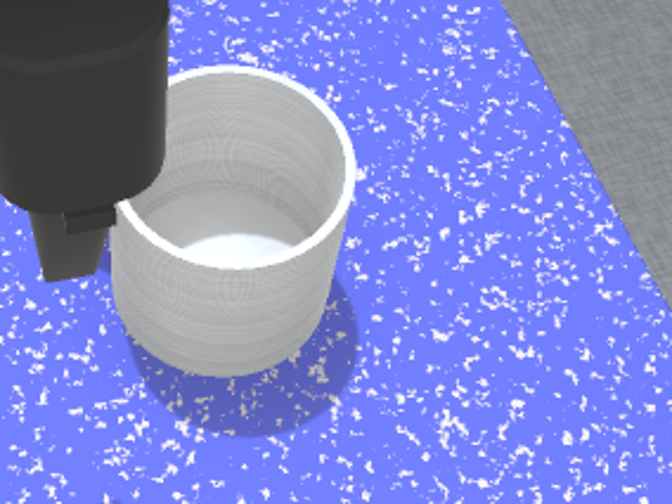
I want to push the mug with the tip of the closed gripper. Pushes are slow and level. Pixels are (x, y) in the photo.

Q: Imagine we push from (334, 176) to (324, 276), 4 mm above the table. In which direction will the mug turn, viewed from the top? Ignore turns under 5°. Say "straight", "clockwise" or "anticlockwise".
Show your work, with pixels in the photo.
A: In the photo, it goes mostly down.
The center of mass is at (210, 228). Projected to the push's height, it's at (207, 268).
The push's line passes right of the center of mass.
Pushing down, right of the center of mass, turns it clockwise.
Answer: clockwise
